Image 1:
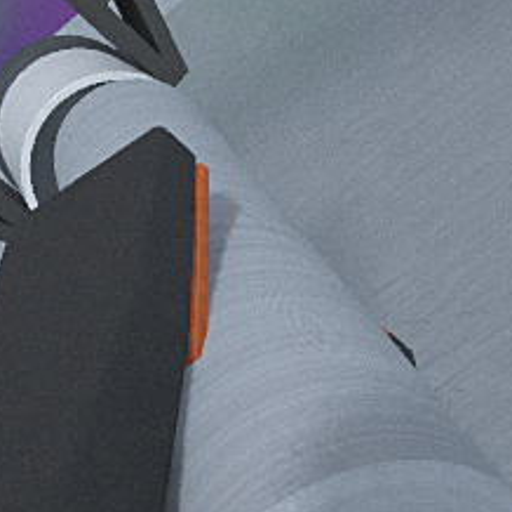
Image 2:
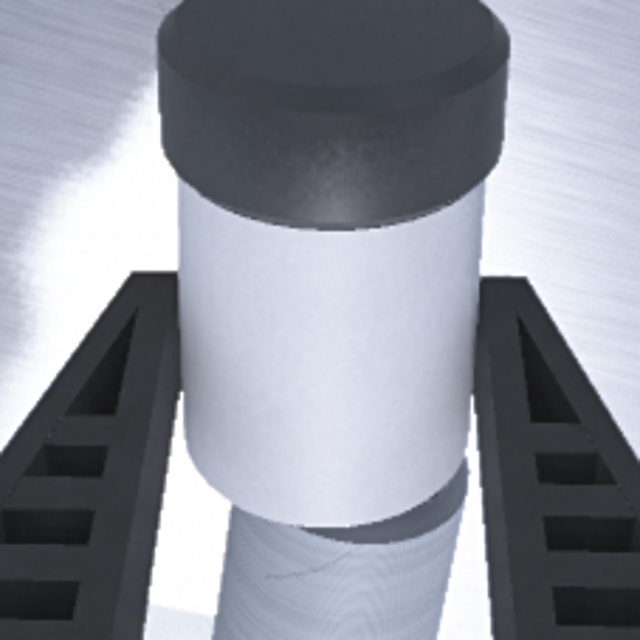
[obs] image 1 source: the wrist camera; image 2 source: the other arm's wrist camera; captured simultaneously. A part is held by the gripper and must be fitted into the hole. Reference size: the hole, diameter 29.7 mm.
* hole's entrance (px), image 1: (116, 165)
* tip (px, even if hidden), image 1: (133, 153)
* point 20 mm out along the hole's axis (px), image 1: (144, 193)
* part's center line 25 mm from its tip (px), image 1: (156, 200)
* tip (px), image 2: (357, 442)
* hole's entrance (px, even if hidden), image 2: (327, 424)
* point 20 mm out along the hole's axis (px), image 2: (324, 560)
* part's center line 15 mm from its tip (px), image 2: (339, 546)
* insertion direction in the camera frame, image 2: [0.03, -0.93, -0.36]
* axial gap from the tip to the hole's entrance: 2.6 mm
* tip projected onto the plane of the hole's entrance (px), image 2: (357, 424)
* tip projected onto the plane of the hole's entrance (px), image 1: (129, 150)

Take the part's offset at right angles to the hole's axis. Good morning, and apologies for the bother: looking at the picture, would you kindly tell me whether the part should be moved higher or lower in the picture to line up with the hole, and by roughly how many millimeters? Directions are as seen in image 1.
Lower, by 2.5 mm

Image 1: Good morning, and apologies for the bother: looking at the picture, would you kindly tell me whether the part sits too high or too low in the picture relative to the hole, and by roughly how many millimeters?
Too high, by 2.5 mm

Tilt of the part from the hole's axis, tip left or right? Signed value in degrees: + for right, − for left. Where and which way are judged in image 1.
5.4

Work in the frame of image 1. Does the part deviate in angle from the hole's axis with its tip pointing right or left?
right

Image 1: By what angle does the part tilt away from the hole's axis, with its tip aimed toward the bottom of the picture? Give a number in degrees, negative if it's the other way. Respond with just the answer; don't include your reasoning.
-4.0

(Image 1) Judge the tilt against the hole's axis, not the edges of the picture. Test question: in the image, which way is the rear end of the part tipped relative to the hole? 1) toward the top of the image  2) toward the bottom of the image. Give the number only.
2

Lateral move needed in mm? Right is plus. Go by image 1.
-2.4 mm

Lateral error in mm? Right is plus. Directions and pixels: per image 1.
2.4 mm

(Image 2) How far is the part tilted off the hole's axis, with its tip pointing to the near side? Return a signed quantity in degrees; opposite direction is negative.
-1.2

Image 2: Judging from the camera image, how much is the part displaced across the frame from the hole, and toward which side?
3.5 mm toward the right
